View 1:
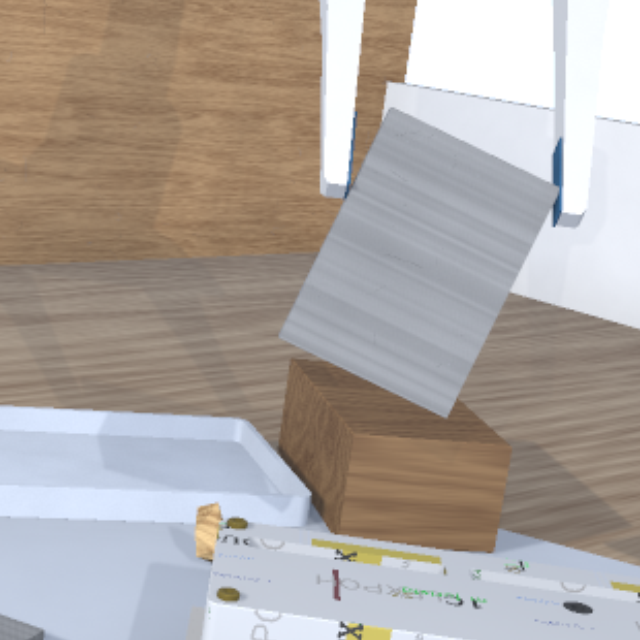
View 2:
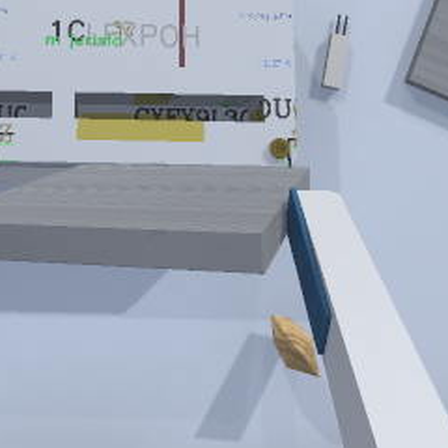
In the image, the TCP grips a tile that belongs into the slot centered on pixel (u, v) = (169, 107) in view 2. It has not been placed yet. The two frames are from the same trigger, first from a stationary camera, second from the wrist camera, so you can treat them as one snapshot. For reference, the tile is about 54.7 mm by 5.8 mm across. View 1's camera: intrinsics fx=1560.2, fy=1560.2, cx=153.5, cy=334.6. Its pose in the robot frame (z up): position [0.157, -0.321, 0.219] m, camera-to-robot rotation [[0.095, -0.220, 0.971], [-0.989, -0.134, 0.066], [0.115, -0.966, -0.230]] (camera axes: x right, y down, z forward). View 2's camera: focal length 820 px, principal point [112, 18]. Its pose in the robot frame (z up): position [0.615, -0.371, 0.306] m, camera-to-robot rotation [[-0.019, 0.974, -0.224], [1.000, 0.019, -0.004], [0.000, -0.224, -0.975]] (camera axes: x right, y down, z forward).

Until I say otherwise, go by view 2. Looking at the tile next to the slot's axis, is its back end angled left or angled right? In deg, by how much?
Left, 18.4°
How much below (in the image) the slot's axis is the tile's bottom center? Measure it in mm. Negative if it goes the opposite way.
+22.4
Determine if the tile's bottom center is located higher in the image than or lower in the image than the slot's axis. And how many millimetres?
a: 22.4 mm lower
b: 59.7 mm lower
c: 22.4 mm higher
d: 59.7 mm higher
a
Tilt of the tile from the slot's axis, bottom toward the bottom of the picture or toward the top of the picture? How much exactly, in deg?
Up, 9.5°
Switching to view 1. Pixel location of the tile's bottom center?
[361, 377]
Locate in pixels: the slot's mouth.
[347, 555]
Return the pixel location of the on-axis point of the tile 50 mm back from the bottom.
[436, 224]
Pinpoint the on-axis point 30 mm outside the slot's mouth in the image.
[362, 457]
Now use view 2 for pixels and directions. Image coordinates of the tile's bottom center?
[191, 177]
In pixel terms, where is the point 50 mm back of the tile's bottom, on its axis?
[129, 215]
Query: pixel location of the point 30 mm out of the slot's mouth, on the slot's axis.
[177, 93]
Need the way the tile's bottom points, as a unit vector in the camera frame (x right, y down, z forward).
[0.32, 0.05, 0.95]
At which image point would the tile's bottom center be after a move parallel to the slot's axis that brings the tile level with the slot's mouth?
[176, 183]
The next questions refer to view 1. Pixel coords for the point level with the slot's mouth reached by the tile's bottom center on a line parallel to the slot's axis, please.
[338, 528]
